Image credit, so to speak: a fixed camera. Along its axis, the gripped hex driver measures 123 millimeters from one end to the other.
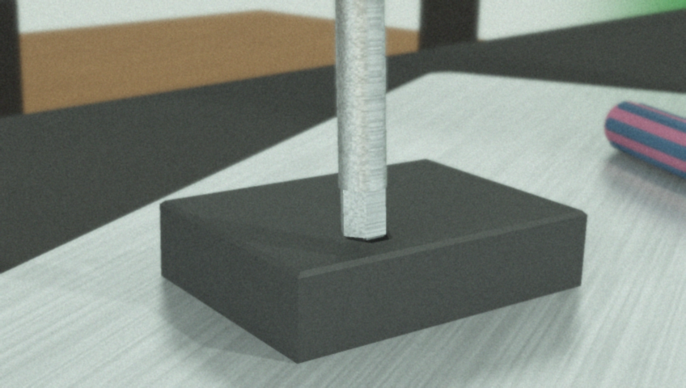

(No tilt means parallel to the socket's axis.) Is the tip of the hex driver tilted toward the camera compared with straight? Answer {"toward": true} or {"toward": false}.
{"toward": true}

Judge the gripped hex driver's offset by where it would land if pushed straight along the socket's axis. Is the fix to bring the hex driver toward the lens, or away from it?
Away from the lens, 11.7 mm.

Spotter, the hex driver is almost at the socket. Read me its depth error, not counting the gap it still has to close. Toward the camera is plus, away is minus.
+11.7 mm

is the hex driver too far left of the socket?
yes

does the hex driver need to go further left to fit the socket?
no

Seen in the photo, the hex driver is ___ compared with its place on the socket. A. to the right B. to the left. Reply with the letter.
B

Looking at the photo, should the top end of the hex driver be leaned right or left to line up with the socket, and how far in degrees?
Right, 3°

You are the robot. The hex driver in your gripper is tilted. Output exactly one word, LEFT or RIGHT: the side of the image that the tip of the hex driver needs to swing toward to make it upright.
LEFT

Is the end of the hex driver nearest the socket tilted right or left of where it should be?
right
